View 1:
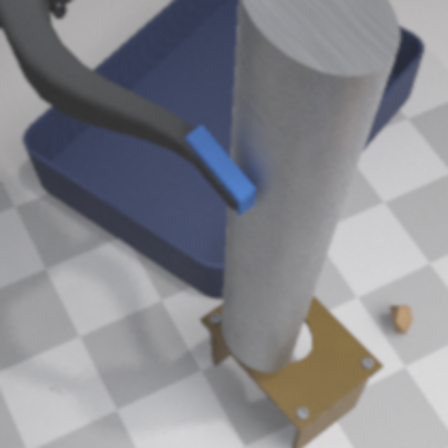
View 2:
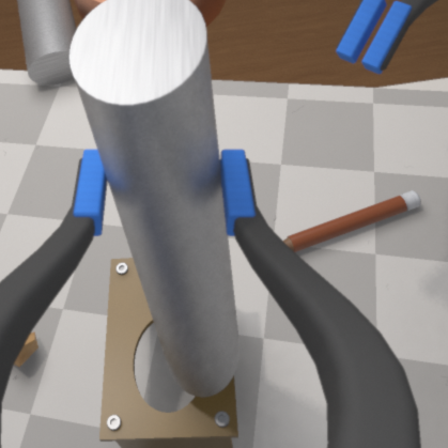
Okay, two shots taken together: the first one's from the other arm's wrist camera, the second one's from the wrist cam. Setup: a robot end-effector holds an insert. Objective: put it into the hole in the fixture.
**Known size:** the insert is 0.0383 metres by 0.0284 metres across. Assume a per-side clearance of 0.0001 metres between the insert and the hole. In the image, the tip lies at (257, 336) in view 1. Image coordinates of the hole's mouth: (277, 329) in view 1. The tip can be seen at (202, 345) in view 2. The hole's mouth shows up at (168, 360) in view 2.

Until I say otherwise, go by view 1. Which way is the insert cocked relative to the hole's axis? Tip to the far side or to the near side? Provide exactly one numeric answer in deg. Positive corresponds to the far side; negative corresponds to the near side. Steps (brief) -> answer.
If it were straight, the insert would be seen about 31° from end-on
It's seen about 27° from end-on
Its top leans 31 - 27 = 4° to the near side, so its tip points to the far side
So: 4
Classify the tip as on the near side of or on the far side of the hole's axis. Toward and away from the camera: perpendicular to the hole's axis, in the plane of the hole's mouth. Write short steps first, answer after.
View 1: tip at (257, 336), hole at (277, 329)
View 2: tip at (202, 345), hole at (168, 360)
Let g be the gap along the axis, d the offset away from view 1's camera, and s the offset to the right in view 1
s ≈ -9.0 mm
In view 1 it looks -4.3 mm out along the axis: 0.52 g + 0.85 d + 0.03 s = -4.3
In view 2 it looks 0.0 mm out along the axis: 0.34 g - 0.38 d + 0.86 s = 0.0
Solving: g = 10.4 mm, d = -11.1 mm
So: Near side
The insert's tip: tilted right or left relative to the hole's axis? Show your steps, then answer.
Tip at (257, 336)
50 mm back along its center line: (269, 273)
If it were straight, that would be at (262, 265)
The difference has a component of 8.0 px right
At about 2.72 px/mm, that's 8.0 / 2.72 = 2.9 mm
Its top leans asin(2.9 / 50) = 3° that way, so its tip points left
So: Left
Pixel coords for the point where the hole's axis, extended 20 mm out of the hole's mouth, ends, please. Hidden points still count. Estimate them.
(280, 304)
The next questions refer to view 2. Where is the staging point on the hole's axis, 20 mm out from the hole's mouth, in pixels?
(161, 342)
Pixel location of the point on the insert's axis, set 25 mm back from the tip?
(195, 314)
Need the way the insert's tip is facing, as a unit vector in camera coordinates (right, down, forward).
[0.14, 0.68, 0.72]
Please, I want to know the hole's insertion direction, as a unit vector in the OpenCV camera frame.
[0.14, 0.62, 0.77]
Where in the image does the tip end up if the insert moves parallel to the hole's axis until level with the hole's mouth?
(204, 355)
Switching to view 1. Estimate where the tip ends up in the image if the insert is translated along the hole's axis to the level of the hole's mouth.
(256, 348)
